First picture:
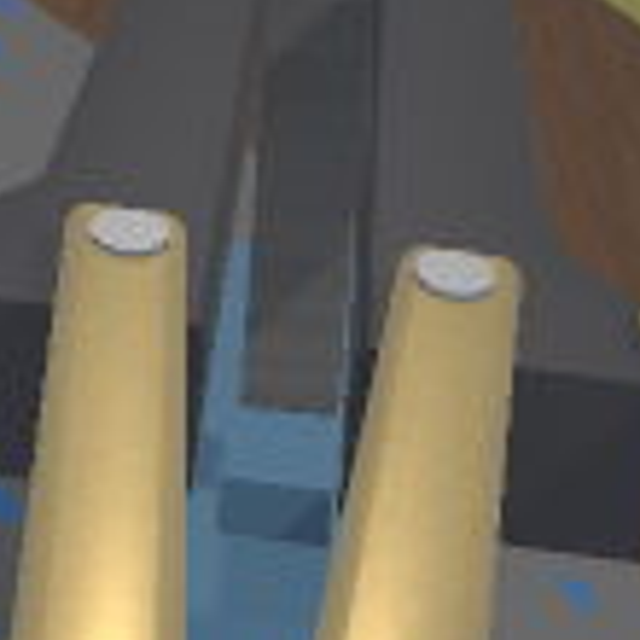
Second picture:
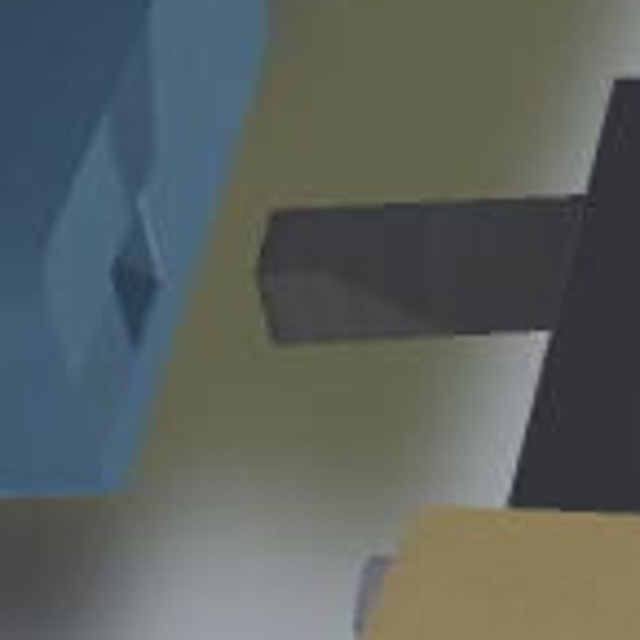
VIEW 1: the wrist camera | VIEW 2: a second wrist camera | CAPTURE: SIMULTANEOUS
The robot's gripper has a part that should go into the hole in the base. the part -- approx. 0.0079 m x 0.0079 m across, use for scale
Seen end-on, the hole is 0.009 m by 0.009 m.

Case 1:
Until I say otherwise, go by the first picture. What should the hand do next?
It's lined up and straight, so push it straight in.
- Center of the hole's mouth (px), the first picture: (273, 507)
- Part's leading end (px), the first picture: (290, 390)
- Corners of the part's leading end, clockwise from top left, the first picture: (245, 363), (340, 373), (337, 418), (238, 408)
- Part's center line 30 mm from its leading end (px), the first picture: (317, 31)
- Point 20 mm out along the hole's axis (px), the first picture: (299, 274)
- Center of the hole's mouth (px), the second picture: (138, 275)
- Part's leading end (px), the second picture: (271, 277)
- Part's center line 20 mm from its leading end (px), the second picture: (520, 264)
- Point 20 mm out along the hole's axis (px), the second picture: (394, 270)
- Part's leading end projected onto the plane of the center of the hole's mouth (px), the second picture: (139, 280)
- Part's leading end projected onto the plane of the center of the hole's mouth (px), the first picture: (277, 509)
